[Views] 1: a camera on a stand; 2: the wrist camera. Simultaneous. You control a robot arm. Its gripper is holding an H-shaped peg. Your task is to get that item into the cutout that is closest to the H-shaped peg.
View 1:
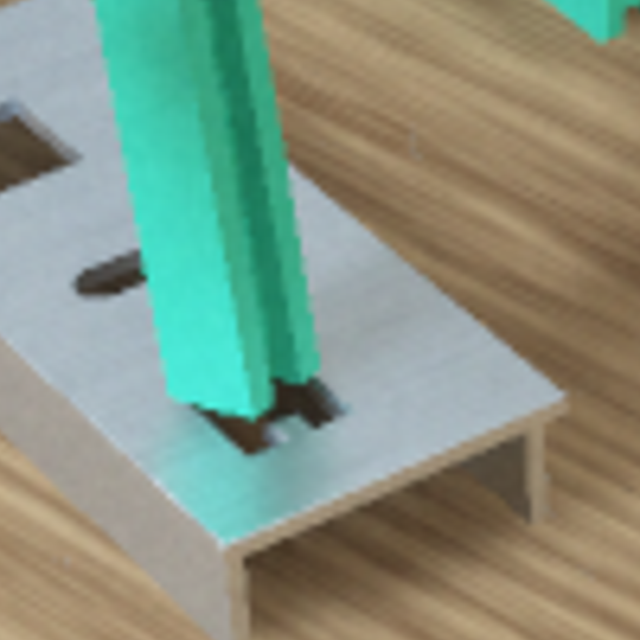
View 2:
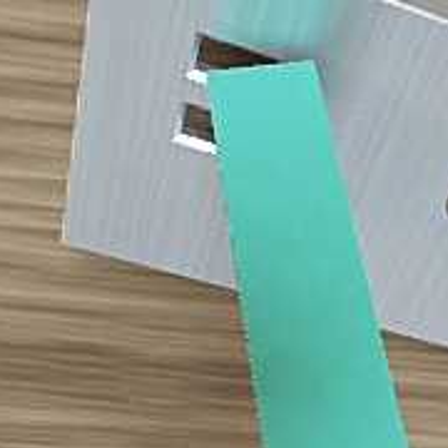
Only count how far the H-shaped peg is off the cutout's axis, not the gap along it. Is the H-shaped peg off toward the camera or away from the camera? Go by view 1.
away from the camera

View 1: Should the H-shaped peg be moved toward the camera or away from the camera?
toward the camera

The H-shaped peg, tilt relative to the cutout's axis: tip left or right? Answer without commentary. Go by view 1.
Right

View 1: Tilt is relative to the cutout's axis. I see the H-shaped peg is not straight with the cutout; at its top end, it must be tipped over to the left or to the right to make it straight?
It must be tipped to the right.

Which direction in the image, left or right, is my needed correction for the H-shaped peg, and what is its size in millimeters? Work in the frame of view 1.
Right, 3 mm

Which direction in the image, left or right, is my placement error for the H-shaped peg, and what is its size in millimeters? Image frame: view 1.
Left, 3 mm

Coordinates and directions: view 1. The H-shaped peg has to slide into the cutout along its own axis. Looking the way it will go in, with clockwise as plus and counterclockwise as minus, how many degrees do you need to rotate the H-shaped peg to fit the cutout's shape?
+19.9°

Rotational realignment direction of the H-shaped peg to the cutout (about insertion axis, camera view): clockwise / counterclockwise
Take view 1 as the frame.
clockwise

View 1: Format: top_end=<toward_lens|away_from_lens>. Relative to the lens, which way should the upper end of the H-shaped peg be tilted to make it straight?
top_end=toward_lens

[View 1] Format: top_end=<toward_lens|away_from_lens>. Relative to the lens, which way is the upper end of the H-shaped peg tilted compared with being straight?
top_end=away_from_lens
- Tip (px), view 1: x=246, y=389
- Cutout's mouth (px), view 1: x=267, y=403
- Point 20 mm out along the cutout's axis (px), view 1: x=258, y=292
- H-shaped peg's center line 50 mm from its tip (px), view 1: x=190, y=76
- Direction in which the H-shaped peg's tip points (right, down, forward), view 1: [0.12, 0.83, 0.55]
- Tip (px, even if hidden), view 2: x=263, y=110
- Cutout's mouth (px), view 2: x=243, y=107
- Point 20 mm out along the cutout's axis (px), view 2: x=235, y=190
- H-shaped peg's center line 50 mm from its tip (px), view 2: x=312, y=360
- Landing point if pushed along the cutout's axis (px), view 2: x=263, y=103
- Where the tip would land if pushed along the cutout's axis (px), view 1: x=247, y=399
